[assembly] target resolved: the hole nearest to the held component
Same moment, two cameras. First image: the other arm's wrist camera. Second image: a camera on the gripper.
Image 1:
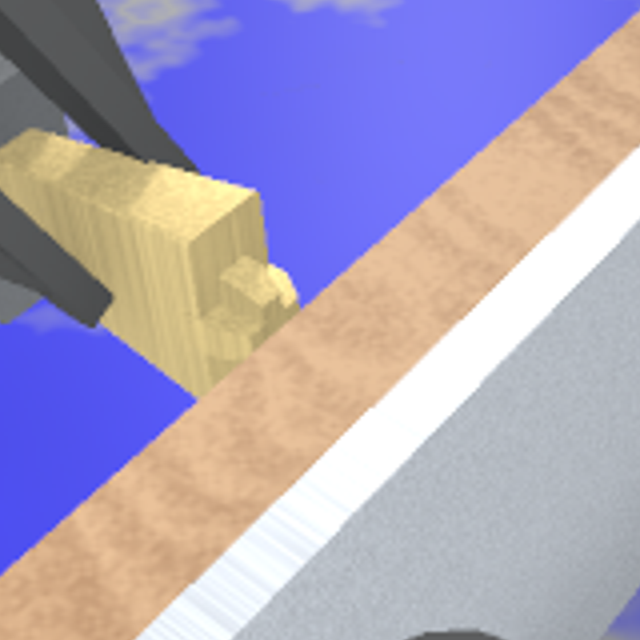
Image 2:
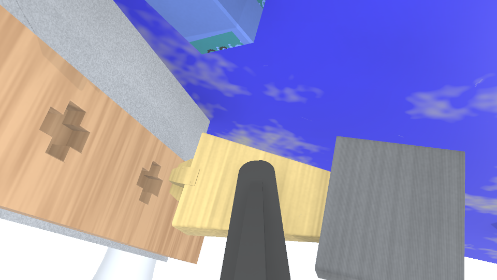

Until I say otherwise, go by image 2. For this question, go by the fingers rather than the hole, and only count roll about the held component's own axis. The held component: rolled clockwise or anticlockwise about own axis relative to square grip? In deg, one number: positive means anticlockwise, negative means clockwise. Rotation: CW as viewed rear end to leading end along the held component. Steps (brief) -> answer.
Across its leading end, its midline runs from x=171, y=194 to x=181, y=166
Square in the fingers, that would run from x=169, y=190 to x=182, y=169
So it's rolled about 24° anticlockwise
=> 24
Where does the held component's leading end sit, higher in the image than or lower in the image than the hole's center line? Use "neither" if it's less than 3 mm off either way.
neither
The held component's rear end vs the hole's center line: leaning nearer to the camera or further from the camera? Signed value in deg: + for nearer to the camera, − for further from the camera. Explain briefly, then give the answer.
If it were straight, the held component would be seen about 59° from end-on
It's seen about 63° from end-on
Its rear end leans 63 - 59 = 4° further from the camera, so its leading end points nearer to the camera
=> -4
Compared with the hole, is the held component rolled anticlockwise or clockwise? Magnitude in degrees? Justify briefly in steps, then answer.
Across its leading end, its midline runs from x=171, y=194 to x=181, y=166
Matched to the hole, that would run from x=171, y=194 to x=180, y=166
So it's rolled about 2° clockwise
=> Clockwise, 2°
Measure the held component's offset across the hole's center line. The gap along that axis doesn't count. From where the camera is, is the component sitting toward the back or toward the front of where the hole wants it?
front
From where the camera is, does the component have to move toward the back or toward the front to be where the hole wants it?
back
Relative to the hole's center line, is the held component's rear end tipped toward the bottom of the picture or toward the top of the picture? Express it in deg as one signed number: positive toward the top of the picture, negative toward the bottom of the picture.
-1
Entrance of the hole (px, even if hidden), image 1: x=441, y=329
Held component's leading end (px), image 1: x=275, y=327
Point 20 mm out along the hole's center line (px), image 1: x=314, y=273
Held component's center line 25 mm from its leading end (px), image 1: x=133, y=252
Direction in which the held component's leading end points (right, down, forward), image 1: [0.79, 0.46, -0.41]
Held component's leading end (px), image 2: x=176, y=180
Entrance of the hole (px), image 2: x=151, y=182
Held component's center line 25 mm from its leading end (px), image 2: x=253, y=194
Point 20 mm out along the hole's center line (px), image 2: x=201, y=190
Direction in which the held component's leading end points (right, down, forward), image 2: [-0.95, -0.13, 0.30]
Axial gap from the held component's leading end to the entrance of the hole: 17.0 mm
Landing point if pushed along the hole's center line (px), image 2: x=131, y=172
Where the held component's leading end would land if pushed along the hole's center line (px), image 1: x=385, y=378
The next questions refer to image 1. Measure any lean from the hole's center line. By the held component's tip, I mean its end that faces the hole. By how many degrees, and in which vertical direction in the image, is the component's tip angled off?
3° down
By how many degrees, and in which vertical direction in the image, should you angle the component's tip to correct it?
3° up
